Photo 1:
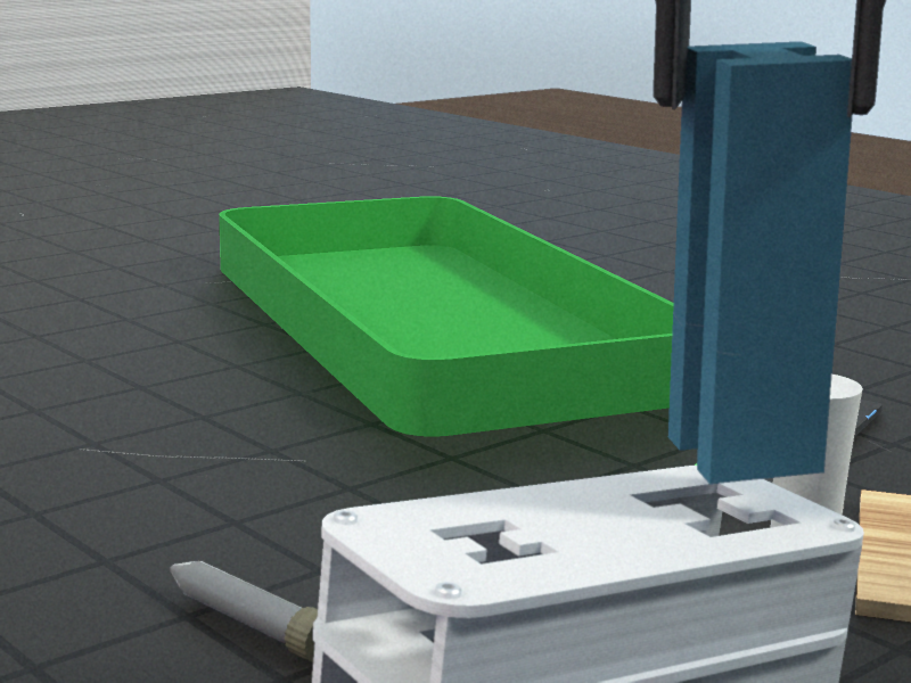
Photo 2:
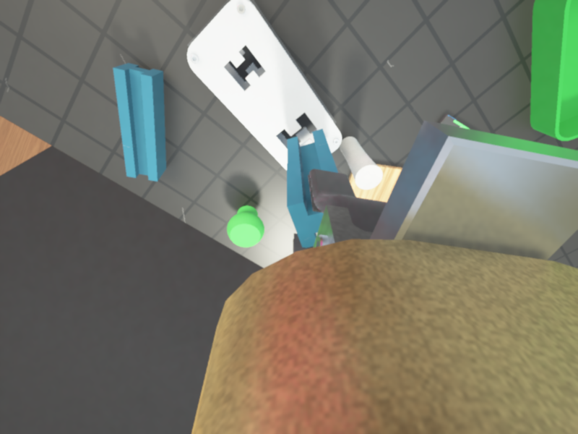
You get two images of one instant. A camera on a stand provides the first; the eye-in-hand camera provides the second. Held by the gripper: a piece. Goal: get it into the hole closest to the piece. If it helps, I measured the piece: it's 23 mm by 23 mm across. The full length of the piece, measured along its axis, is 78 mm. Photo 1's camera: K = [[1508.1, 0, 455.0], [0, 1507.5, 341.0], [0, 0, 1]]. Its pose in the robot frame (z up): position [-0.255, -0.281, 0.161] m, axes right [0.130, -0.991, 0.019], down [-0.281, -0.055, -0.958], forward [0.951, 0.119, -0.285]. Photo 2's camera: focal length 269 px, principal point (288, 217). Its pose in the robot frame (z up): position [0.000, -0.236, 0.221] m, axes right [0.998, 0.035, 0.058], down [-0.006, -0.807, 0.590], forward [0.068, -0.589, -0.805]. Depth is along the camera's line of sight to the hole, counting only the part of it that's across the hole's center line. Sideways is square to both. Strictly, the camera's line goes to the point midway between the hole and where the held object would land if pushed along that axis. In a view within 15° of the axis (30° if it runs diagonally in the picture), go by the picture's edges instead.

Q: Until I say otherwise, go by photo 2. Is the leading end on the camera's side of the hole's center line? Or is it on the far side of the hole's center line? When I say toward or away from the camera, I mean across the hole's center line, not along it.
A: Far side
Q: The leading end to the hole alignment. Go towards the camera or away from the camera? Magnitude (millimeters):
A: 5.9 mm towards
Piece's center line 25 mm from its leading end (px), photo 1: (751, 333)
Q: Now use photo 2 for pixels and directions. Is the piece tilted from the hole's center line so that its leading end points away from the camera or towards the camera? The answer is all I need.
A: Away
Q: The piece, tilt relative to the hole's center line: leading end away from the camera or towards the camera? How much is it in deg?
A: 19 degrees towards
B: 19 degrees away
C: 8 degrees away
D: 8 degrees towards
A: C
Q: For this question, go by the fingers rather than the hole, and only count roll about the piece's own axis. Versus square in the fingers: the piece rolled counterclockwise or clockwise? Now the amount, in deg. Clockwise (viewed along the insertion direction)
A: 28 degrees counterclockwise
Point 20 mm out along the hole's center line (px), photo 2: (305, 151)
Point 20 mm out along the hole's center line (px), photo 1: (729, 410)
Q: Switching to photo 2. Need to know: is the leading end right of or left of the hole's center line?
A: Right
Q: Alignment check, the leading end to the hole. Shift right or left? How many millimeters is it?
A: 2.4 mm left
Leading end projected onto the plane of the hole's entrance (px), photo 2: (306, 143)
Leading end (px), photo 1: (743, 454)
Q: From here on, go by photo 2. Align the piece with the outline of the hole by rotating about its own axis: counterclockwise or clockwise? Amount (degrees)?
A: 21 degrees counterclockwise
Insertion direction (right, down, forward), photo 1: [-0.10, 0.97, 0.23]
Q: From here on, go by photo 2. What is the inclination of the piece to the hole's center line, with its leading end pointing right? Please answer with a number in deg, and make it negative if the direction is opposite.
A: 4
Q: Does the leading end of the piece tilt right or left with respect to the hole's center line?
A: Right
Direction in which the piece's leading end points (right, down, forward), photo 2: [-0.01, -0.57, 0.82]
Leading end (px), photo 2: (309, 151)
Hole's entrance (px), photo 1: (714, 508)
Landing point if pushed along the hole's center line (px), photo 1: (736, 504)
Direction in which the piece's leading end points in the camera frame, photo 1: [0.01, 0.94, 0.33]
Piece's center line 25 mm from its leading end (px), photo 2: (312, 167)
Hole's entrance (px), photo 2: (300, 137)
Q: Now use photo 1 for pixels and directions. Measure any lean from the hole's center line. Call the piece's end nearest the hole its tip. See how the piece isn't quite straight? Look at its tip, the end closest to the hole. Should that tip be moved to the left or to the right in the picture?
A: Left
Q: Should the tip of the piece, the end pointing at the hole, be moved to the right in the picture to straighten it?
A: No
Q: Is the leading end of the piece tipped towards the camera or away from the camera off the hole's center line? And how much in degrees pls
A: 7 degrees away
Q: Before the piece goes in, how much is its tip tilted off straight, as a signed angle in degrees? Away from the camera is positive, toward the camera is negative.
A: +7°
